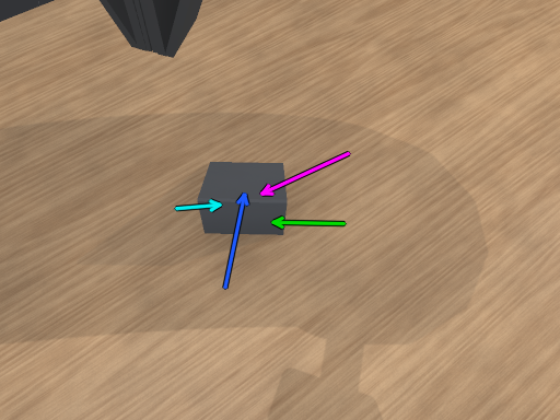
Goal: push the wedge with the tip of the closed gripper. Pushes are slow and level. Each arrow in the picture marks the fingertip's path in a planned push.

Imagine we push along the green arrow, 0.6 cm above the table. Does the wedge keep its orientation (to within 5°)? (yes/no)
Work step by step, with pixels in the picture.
The push goes from (344, 223) to (273, 222).
In the picture, it goes mostly left.
The center of mass is at (244, 197). Projected to the push's height, it's at (244, 203).
The push's line passes below the center of mass.
Pushing left, below the center of mass, turns it clockwise.
Answer: no
